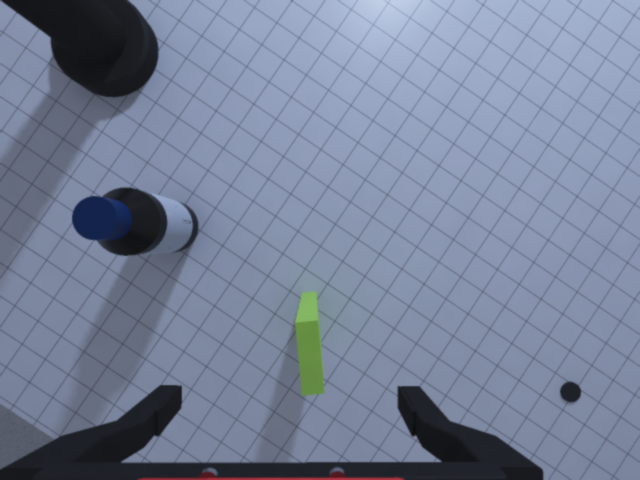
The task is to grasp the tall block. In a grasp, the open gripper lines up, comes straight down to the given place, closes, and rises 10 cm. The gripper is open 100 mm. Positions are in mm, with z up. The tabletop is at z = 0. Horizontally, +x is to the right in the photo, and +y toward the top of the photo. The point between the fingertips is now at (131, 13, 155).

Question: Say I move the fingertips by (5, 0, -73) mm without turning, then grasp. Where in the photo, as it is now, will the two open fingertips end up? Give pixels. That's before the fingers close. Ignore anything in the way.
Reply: (234, 342) and (375, 343)

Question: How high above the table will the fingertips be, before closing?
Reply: 82 mm

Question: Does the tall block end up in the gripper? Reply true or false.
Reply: true

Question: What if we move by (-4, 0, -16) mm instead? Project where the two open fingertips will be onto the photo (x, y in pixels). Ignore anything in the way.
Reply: (189, 379) and (381, 380)

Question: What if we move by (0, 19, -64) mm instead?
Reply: (224, 318) and (371, 319)
